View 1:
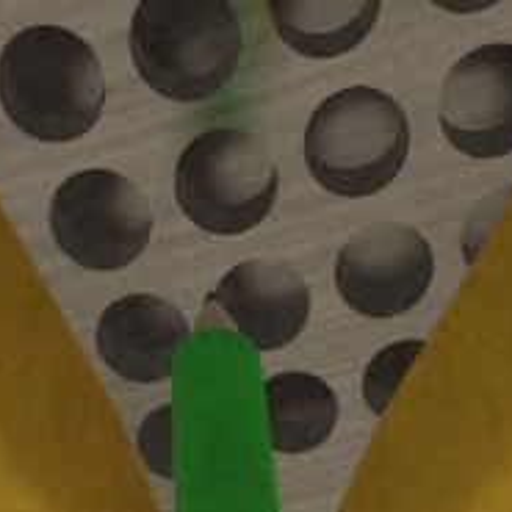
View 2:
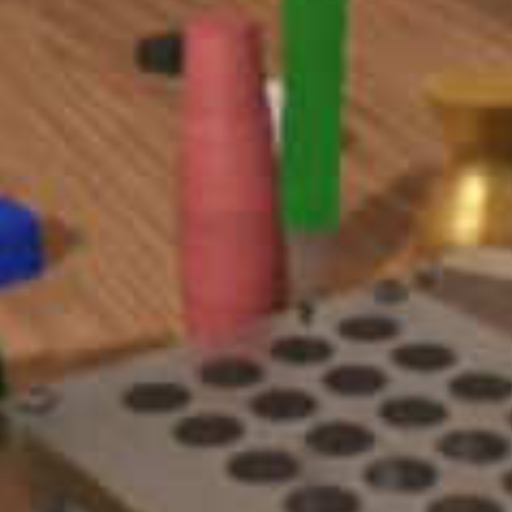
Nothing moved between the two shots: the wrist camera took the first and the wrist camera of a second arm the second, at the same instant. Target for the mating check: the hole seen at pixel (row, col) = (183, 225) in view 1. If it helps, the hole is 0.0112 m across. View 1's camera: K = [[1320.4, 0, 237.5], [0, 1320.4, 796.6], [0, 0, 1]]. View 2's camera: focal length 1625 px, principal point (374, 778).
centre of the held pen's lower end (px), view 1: (211, 294)
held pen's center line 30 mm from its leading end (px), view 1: (221, 439)
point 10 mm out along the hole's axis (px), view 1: (226, 223)
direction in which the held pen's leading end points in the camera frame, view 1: [-0.05, -0.70, 0.71]
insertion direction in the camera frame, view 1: [-0.01, -0.73, 0.69]
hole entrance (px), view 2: (355, 380)
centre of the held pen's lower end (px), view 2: (305, 326)
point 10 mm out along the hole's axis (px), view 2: (355, 320)
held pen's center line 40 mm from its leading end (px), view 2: (312, 56)
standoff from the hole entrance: 10 mm
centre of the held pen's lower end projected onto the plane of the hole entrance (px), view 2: (306, 383)
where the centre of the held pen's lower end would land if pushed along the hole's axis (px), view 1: (211, 254)
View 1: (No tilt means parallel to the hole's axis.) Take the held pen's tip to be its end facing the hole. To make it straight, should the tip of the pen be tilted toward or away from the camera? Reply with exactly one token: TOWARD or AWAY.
TOWARD
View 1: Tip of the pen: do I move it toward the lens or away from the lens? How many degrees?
Toward the lens, 2°
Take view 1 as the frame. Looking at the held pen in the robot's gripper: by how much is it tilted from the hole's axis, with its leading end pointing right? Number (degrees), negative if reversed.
-2
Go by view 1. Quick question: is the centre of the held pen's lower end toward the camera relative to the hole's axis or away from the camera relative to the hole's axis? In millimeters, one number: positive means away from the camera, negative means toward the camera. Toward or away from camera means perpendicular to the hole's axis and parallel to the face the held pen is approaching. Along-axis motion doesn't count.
8
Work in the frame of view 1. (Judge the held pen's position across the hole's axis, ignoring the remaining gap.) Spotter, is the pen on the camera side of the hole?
No
